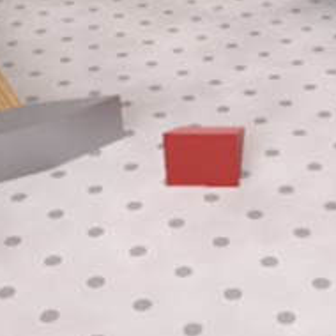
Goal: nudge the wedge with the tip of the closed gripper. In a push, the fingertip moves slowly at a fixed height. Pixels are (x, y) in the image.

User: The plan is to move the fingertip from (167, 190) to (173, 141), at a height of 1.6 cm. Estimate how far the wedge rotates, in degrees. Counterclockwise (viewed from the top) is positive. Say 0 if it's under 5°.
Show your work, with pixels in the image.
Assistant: In the image, it goes mostly up.
The center of mass is at (205, 148). Projected to the push's height, it's at (205, 140).
The push's line passes left of the center of mass.
Pushing up, left of the center of mass, turns it clockwise.
Answer: -37
